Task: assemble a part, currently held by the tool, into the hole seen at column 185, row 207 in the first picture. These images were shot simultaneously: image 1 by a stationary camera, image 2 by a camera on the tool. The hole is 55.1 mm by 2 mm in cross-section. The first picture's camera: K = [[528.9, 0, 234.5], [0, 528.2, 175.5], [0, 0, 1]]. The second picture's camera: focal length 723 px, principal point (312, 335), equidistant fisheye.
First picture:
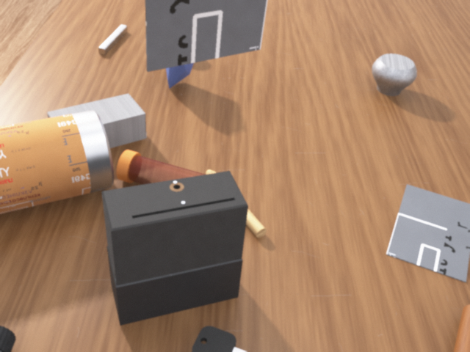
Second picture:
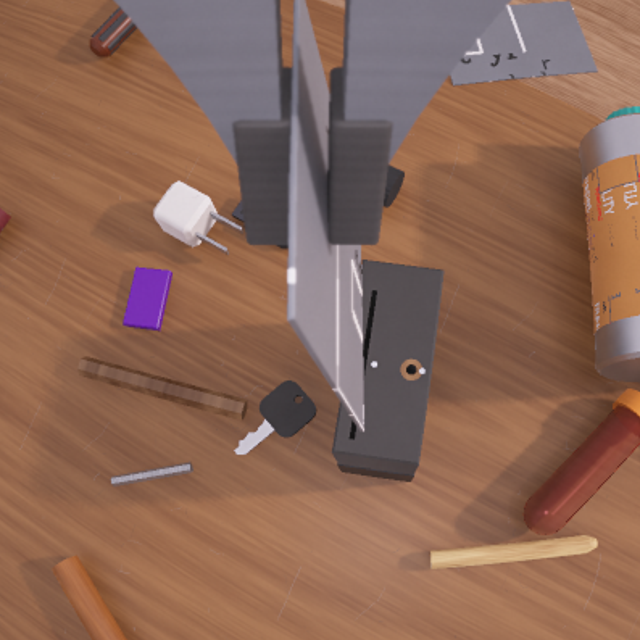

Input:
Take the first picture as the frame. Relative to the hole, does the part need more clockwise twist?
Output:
Yes.
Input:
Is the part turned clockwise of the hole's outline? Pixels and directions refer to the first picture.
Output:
No.
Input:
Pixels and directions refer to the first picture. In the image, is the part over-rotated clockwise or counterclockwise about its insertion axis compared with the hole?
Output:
counterclockwise
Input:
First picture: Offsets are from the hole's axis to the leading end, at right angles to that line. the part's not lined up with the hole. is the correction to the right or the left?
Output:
to the left
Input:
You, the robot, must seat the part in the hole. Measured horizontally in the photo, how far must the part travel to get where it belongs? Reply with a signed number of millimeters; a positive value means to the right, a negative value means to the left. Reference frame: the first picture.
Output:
-7.7 mm
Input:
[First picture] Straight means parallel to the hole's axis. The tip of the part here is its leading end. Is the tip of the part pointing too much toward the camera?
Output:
No
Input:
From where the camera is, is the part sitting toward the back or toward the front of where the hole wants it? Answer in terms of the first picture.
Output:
back
